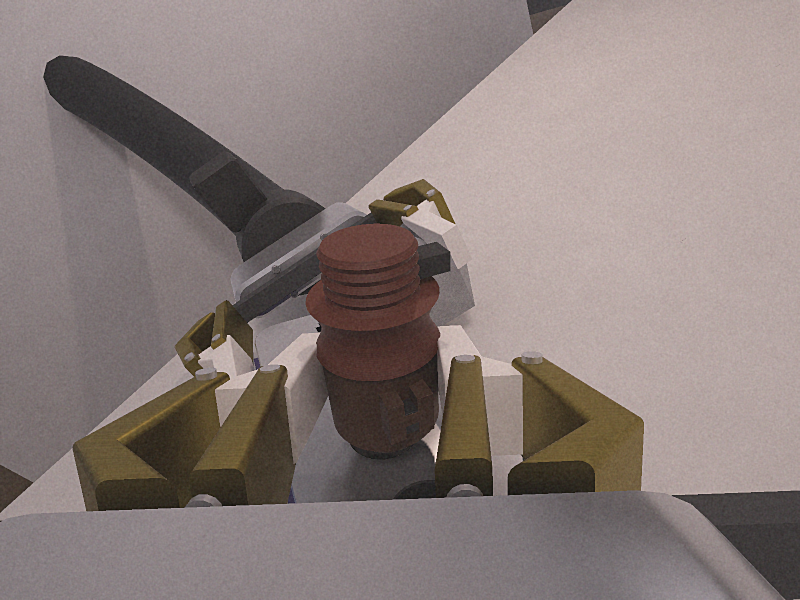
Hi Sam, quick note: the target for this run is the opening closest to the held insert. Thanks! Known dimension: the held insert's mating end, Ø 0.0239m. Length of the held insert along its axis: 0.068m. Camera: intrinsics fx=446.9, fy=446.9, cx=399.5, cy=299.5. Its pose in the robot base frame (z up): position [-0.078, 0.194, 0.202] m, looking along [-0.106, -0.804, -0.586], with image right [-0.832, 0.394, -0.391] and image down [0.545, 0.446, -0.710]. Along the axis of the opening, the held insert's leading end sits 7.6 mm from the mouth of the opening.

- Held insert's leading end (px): (387, 425)
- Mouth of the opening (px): (383, 430)
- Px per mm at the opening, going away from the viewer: 2.1
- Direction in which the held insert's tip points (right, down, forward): [0.07, 0.86, 0.51]
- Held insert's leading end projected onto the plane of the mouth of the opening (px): (389, 441)
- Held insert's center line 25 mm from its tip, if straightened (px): (381, 368)
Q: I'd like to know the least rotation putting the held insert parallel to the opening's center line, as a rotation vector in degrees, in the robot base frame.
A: [0, 0, 0]
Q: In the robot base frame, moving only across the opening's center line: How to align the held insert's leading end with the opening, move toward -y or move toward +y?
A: -y
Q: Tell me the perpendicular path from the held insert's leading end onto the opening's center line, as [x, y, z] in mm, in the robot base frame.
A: [0.1, -5.8, 0.0]
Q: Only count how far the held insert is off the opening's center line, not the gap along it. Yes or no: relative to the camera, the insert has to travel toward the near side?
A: No
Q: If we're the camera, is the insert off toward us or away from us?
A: toward us
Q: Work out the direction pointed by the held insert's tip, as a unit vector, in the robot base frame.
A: [0.36, 0.00, -0.93]
